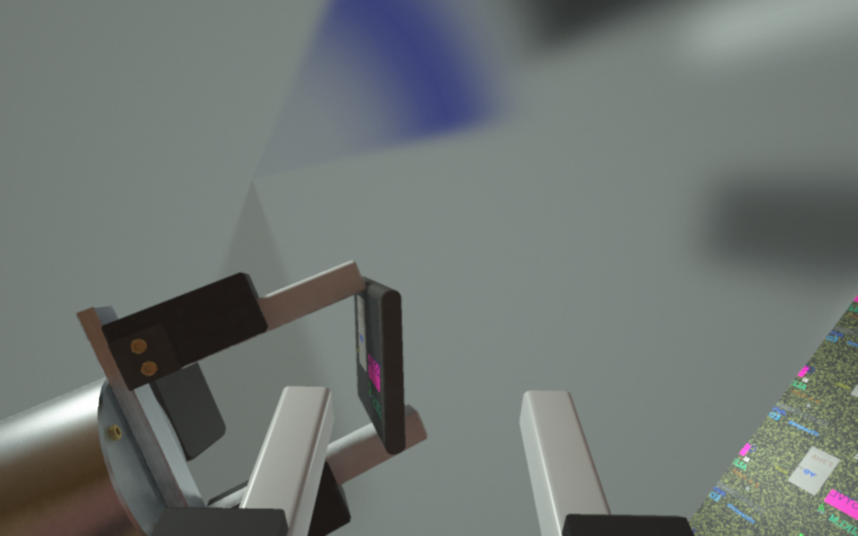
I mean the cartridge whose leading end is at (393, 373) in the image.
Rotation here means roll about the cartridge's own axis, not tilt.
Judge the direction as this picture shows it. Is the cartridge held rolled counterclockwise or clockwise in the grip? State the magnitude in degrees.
20° clockwise
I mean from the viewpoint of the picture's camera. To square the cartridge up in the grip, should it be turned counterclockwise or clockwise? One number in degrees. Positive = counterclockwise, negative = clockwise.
+20
